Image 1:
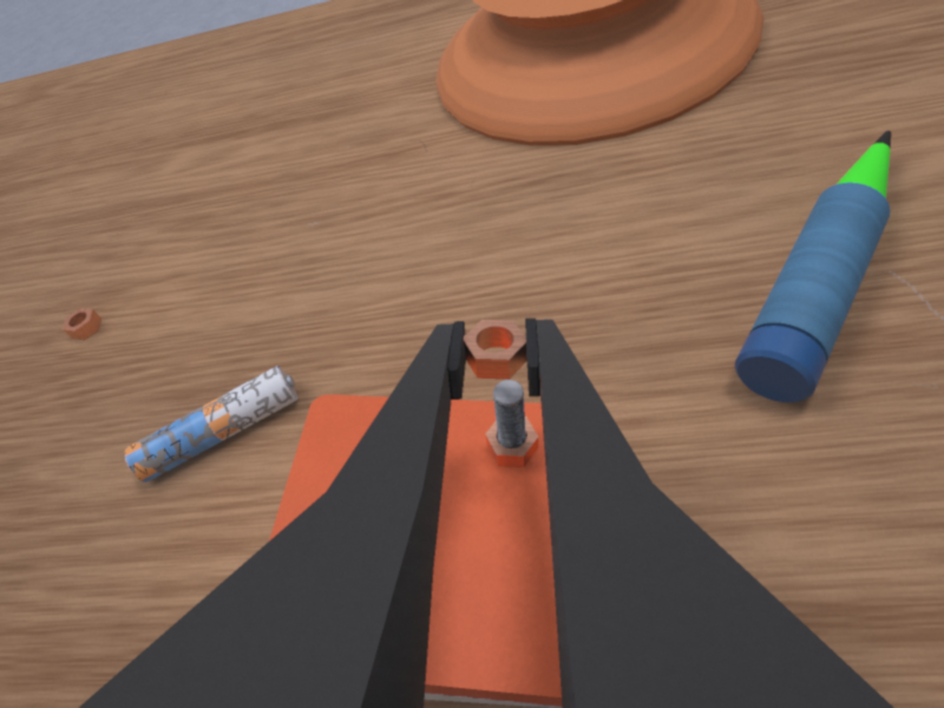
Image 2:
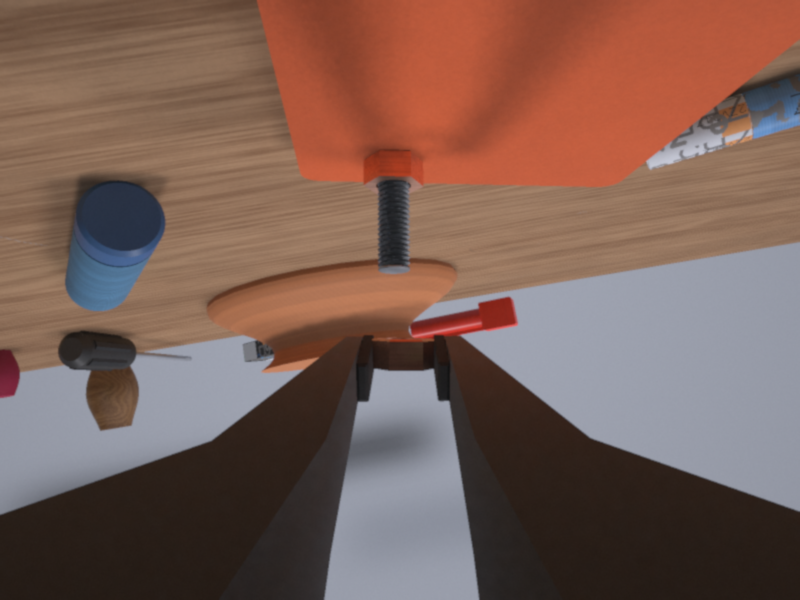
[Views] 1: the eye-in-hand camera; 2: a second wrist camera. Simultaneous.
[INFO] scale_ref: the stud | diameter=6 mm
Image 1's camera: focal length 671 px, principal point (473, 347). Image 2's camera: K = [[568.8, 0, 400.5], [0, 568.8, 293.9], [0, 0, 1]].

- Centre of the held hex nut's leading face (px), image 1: (496, 360)
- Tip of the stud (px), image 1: (508, 391)
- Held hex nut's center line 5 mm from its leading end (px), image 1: (494, 339)
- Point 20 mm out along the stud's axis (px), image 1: (503, 323)
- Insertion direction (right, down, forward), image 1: [0.08, 0.62, 0.78]
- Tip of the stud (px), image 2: (394, 270)
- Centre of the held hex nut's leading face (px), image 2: (403, 338)
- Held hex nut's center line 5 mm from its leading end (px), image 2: (403, 367)
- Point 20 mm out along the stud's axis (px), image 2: (394, 383)
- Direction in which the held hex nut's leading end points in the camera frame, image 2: [0.01, -1.00, 0.04]
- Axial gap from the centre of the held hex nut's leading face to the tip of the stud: 12.4 mm
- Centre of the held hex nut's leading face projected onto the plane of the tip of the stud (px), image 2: (403, 268)
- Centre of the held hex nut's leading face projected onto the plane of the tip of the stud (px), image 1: (499, 400)
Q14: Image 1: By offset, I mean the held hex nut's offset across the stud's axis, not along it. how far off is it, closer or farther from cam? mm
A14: closer, 1.8 mm
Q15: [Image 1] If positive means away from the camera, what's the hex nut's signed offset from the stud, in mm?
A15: -1.8 mm
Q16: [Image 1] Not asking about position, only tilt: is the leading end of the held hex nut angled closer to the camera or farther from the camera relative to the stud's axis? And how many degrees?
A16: Closer, 7°
